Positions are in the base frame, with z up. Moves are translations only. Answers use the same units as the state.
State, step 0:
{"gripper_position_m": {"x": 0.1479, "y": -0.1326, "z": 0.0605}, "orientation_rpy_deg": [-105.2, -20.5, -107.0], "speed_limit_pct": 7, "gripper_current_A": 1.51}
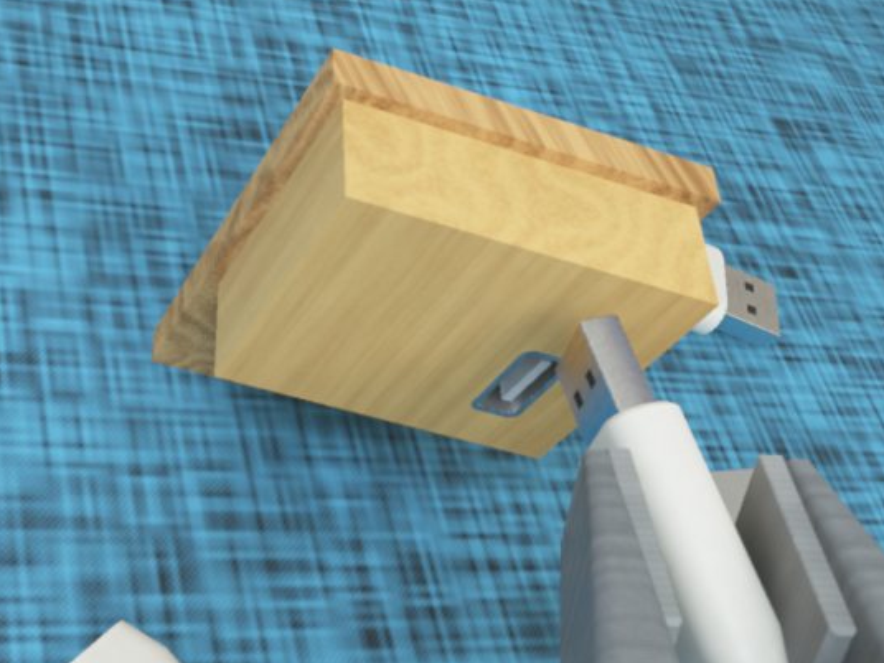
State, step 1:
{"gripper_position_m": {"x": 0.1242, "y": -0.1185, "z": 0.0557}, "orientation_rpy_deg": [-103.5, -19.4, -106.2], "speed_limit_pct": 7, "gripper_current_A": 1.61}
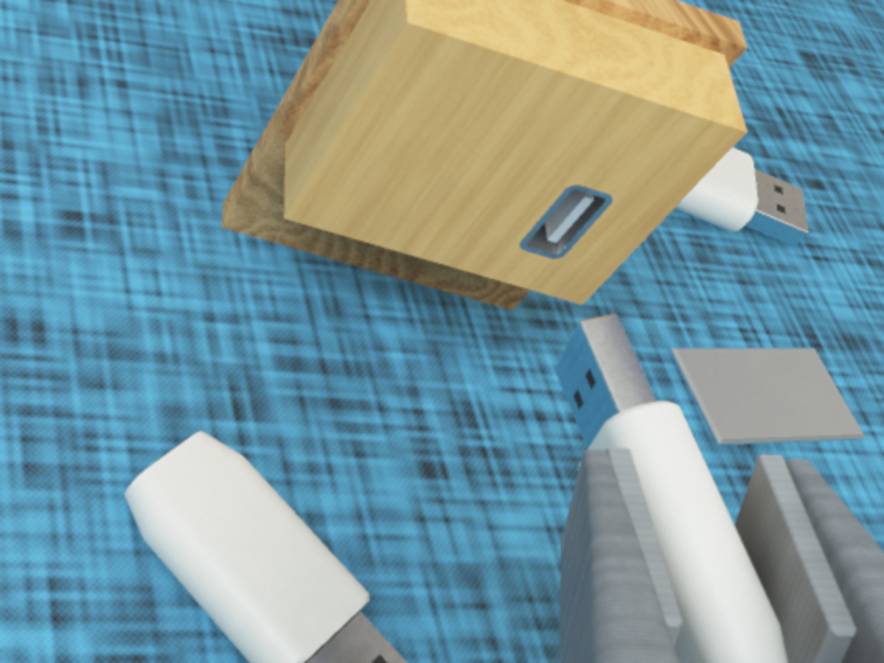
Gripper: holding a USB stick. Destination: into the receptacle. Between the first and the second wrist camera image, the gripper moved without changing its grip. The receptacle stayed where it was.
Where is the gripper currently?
{"x": 0.1242, "y": -0.1185, "z": 0.0557}
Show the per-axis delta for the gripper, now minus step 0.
{"x": -0.0237, "y": 0.0141, "z": -0.0048}
